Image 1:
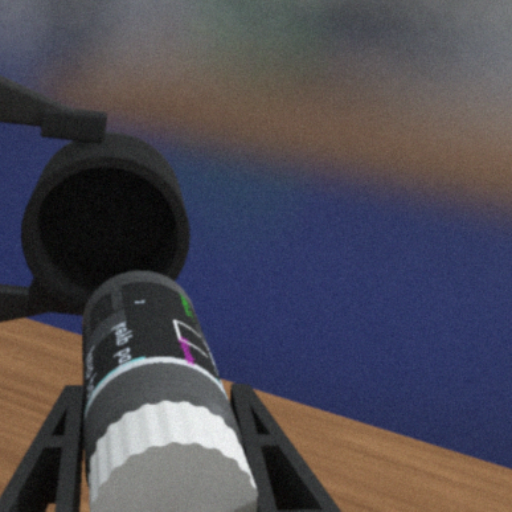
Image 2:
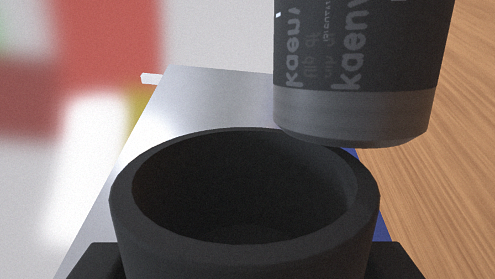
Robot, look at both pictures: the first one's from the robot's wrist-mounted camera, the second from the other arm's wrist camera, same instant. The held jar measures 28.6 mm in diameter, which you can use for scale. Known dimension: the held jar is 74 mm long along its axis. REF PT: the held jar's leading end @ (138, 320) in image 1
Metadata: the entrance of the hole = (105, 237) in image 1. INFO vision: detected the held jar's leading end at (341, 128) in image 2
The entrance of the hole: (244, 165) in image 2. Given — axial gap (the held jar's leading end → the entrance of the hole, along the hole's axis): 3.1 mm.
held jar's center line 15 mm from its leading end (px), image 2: (349, 51)

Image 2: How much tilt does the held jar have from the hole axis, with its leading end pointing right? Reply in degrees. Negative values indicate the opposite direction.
1.5
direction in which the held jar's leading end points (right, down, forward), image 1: [-0.08, -0.25, 0.97]
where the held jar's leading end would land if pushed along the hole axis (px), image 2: (339, 142)
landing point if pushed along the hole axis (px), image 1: (138, 315)

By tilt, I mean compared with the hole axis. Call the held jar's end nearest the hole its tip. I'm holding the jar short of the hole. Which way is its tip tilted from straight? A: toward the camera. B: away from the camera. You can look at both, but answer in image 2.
A

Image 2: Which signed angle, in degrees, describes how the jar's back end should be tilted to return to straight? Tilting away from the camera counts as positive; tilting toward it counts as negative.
-3.5°
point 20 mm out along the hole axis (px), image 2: (243, 42)

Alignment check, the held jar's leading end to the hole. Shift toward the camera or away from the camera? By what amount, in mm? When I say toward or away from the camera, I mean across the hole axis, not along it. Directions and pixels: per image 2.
toward, 14.5 mm
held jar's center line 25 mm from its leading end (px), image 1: (147, 368)
